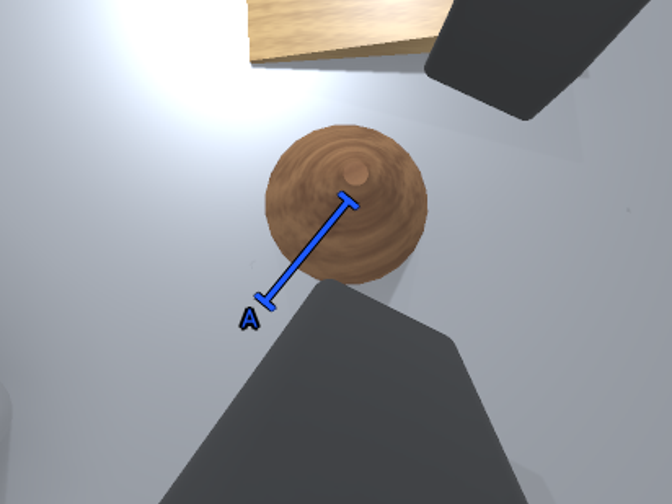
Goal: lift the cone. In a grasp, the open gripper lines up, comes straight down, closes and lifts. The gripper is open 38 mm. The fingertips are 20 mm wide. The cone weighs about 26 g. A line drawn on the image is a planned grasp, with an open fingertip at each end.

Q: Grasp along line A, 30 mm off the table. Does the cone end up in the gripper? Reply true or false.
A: false
